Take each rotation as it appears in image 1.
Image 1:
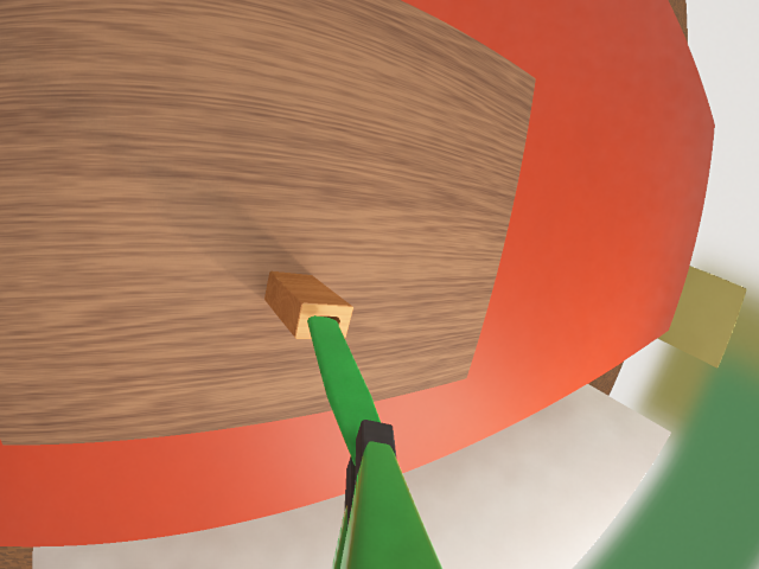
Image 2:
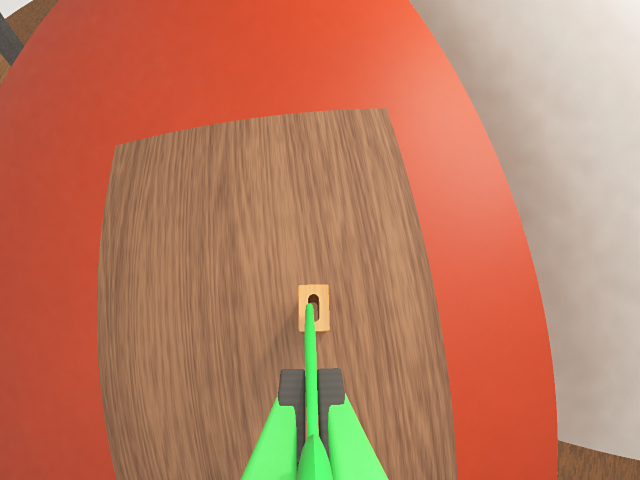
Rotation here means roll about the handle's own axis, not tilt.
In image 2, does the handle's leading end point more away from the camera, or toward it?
Away
